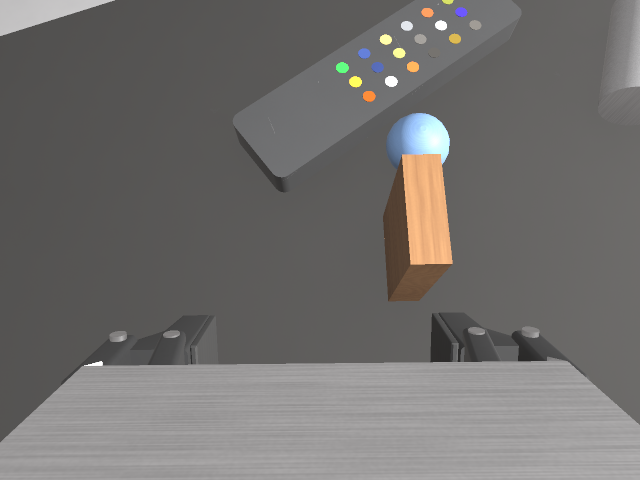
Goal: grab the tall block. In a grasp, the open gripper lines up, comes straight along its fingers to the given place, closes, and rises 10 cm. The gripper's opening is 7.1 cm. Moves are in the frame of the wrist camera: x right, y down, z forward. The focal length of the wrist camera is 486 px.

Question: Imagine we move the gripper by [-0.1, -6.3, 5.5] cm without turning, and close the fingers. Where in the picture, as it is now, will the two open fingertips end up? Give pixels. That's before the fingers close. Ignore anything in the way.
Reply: [240, 177] and [399, 175]

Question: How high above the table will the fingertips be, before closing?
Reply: 5.2 cm

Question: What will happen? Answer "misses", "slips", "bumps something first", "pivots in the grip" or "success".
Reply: bumps something first

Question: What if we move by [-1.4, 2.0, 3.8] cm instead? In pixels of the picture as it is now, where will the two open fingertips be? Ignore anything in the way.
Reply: [202, 371] and [375, 370]

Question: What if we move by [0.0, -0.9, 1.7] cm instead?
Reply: [227, 309] and [420, 307]
